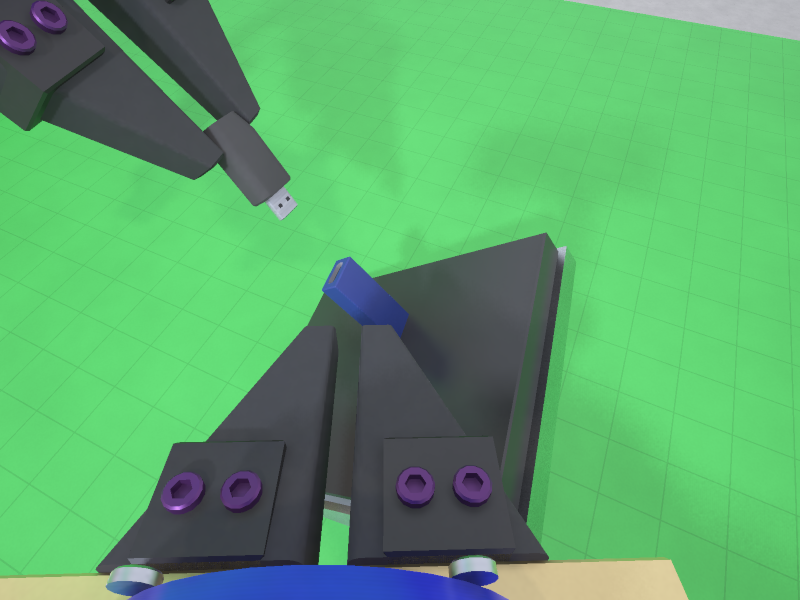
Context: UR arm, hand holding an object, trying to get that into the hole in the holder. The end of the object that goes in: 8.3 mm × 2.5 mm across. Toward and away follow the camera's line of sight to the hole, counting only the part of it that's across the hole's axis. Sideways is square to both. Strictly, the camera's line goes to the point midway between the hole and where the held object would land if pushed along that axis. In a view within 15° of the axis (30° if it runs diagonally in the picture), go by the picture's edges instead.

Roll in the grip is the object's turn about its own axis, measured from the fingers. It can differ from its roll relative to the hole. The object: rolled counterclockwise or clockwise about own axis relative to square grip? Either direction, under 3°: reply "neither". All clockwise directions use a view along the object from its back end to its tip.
neither

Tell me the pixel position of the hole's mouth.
(335, 272)

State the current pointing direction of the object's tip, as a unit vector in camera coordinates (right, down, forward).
[0.53, 0.73, 0.44]

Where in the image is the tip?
(289, 212)

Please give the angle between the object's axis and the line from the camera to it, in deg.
81°

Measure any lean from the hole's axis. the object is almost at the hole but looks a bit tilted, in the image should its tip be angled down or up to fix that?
its tip should be angled up.

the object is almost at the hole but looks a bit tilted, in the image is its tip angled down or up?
its tip is angled down.

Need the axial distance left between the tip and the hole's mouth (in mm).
23 mm

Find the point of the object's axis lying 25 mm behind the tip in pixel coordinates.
(228, 135)

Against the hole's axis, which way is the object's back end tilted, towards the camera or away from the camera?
Away

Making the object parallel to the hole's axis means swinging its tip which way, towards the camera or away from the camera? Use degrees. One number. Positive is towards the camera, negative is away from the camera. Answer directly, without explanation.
-6
